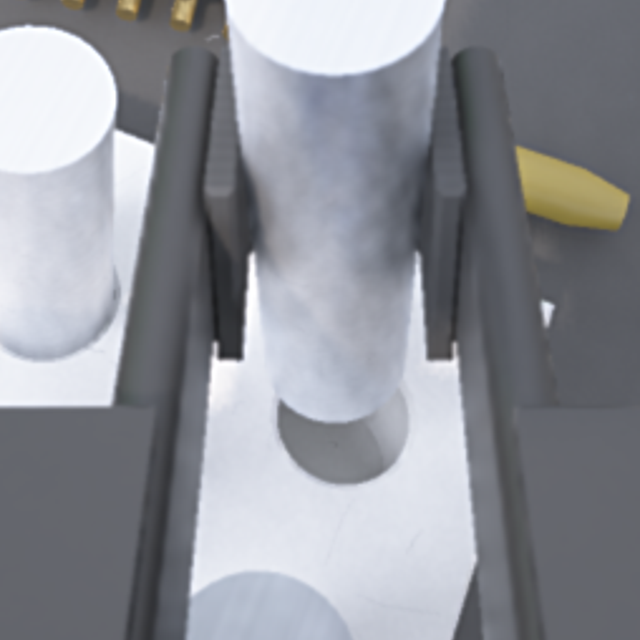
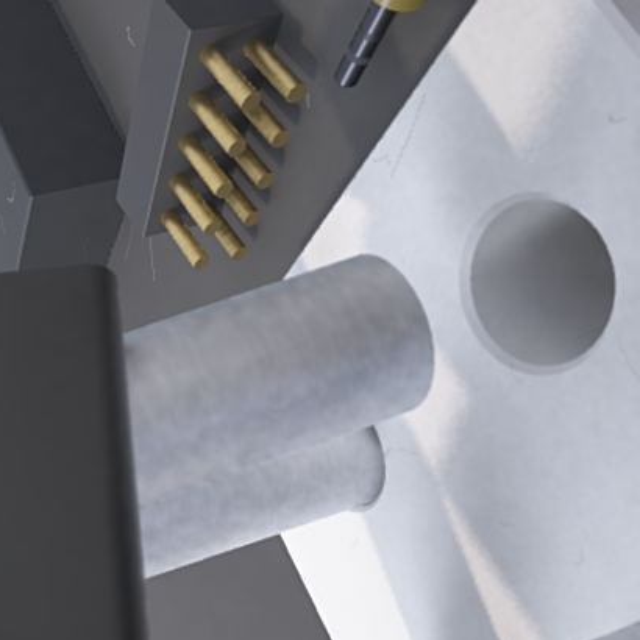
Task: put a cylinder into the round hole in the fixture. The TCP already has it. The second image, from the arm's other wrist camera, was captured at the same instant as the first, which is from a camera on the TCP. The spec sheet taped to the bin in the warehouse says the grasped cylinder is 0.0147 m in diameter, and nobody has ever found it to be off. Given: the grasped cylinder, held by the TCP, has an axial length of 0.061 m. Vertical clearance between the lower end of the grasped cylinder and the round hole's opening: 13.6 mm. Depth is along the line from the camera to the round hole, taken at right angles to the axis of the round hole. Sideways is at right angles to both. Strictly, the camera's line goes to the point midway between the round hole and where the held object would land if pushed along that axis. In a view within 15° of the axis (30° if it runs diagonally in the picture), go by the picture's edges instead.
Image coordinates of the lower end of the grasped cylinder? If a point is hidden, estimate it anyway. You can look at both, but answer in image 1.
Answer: (335, 353)

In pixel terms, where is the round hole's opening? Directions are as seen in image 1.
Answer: (344, 416)

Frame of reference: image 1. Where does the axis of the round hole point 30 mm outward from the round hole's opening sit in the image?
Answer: (391, 312)

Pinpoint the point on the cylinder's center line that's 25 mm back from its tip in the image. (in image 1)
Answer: (335, 239)

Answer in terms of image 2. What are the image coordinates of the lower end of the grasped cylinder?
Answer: (379, 334)

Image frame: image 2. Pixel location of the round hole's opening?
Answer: (530, 286)

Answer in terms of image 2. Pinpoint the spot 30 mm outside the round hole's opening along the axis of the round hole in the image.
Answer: (238, 367)

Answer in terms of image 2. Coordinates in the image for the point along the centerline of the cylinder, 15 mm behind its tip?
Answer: (226, 387)

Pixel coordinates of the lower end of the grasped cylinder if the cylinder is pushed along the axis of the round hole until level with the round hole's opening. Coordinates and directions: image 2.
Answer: (500, 300)

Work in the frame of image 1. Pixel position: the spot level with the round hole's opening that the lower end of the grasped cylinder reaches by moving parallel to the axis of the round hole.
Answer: (318, 397)

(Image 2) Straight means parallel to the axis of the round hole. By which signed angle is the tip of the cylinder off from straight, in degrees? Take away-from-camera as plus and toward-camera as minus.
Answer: -8°

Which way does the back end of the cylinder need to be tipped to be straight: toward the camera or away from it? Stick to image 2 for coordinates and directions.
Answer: The back end needs to be tipped toward the camera.

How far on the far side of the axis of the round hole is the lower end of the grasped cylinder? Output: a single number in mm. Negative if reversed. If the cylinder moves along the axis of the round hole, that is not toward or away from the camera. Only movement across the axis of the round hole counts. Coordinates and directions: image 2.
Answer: +3.5

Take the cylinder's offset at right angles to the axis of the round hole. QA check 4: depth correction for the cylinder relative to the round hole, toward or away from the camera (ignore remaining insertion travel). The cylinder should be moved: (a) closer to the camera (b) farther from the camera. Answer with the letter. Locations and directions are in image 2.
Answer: a

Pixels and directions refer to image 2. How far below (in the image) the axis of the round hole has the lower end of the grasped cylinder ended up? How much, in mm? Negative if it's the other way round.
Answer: +0.5

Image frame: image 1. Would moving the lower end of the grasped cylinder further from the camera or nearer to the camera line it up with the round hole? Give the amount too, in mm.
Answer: 0.7 mm nearer

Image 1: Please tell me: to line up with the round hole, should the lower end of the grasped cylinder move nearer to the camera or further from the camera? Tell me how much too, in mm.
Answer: 0.7 mm nearer
